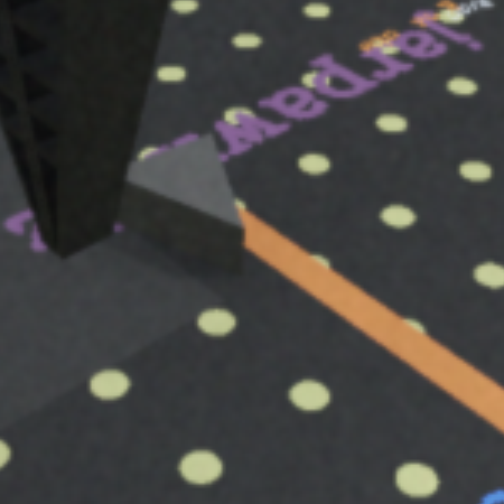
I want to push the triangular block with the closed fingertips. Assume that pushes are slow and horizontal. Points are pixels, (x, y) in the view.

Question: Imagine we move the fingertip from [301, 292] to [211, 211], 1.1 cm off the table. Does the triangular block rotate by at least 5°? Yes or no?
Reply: No
